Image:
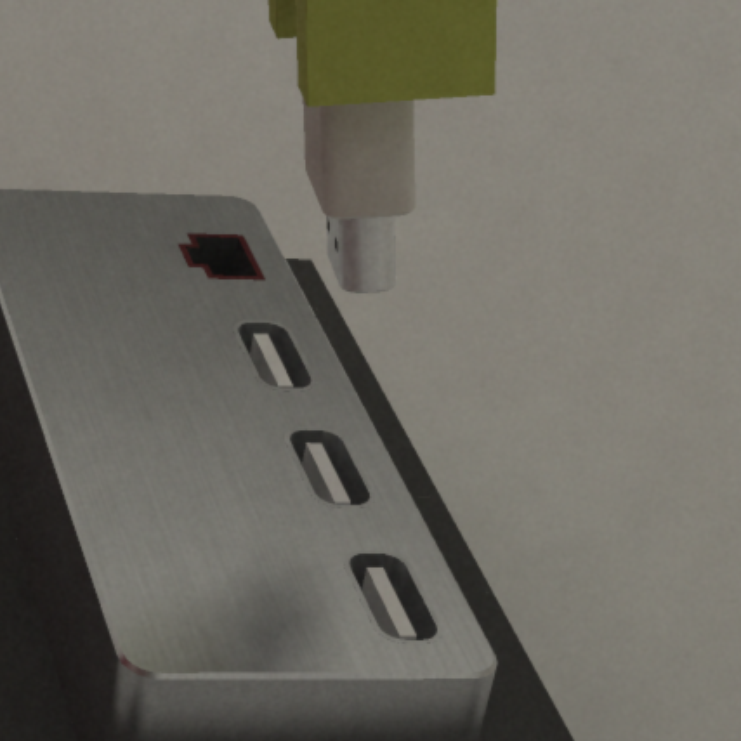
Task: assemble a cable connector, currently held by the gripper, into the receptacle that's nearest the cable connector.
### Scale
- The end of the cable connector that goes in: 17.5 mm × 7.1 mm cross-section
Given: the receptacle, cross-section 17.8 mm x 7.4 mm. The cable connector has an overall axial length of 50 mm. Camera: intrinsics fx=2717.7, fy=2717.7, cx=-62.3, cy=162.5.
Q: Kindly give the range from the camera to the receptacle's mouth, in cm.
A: 36.4 cm
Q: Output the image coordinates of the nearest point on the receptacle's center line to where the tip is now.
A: (367, 283)
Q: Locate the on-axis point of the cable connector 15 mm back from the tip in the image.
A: (358, 158)
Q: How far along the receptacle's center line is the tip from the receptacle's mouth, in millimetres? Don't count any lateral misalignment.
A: 27.8 mm
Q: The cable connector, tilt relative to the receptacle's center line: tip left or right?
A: right
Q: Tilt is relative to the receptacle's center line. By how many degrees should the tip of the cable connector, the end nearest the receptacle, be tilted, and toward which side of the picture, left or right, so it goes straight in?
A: 12° to the left
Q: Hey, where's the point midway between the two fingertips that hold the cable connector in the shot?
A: (375, 55)
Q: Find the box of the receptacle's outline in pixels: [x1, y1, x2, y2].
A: [290, 430, 368, 505]
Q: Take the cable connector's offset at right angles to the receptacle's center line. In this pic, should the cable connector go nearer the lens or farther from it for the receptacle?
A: Nearer
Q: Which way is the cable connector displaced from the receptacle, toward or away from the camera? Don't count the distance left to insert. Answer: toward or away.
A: away
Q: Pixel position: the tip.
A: (361, 269)
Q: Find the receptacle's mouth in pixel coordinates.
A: (329, 467)
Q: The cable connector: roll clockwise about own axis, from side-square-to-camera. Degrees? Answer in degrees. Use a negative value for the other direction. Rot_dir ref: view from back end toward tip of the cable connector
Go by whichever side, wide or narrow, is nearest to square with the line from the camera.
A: -8
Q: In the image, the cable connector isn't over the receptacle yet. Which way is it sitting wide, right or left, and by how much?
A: Left, 1.1 mm
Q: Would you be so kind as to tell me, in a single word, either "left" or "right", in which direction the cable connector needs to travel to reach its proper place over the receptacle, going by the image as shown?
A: right
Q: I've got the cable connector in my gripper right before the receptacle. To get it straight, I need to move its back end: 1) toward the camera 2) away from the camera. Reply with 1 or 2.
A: 1
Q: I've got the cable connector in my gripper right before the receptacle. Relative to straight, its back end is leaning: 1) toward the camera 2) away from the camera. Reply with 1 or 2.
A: 2
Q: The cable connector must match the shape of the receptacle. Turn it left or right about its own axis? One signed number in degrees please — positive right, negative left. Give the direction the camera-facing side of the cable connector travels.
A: 9
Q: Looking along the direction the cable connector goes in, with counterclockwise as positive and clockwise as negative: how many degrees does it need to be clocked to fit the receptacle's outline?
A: 9°
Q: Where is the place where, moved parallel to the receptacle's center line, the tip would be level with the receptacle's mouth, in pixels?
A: (323, 452)
